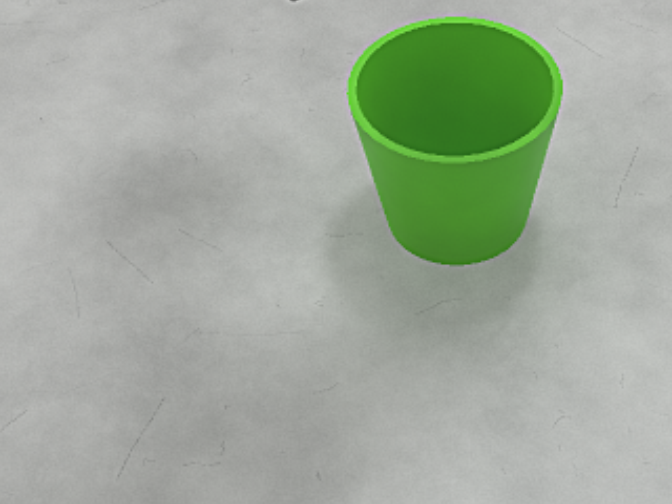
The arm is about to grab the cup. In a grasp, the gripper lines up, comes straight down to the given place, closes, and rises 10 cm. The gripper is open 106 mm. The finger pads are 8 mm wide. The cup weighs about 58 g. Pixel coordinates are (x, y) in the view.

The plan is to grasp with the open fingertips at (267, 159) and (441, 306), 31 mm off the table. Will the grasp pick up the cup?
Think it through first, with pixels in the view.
Way in: clear.
Between the pads: nothing. They close 10 mm to the side of it.
Answer: No
